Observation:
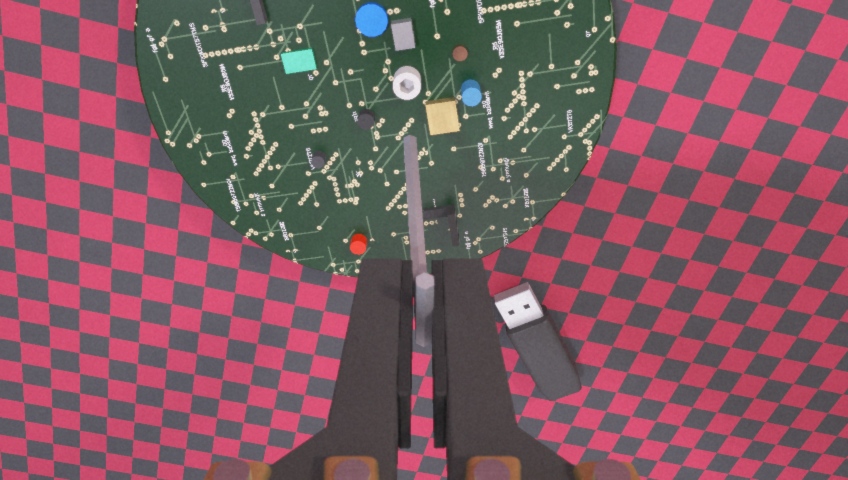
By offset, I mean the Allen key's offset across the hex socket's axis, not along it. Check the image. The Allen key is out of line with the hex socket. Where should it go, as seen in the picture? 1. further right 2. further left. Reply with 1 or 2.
2
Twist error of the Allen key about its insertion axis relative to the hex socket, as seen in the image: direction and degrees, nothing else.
clockwise 9°
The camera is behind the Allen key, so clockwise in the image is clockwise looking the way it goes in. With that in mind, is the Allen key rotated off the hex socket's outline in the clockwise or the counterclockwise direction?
It's rotated off in the clockwise direction.
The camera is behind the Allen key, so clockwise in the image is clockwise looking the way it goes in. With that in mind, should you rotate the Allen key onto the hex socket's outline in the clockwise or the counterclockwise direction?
Rotate it in the counterclockwise direction.
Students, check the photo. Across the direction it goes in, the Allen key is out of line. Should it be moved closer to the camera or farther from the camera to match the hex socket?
Closer
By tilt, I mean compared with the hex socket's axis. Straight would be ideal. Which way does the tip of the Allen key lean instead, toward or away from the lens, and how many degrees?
Toward the lens, 21°
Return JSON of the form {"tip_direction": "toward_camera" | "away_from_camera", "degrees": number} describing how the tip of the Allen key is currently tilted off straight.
{"tip_direction": "toward_camera", "degrees": 21}
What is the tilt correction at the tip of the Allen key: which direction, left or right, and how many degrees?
Right, 5°
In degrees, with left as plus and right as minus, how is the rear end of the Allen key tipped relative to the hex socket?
-5°
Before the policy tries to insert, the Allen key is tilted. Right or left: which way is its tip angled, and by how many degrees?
Left, 5 degrees
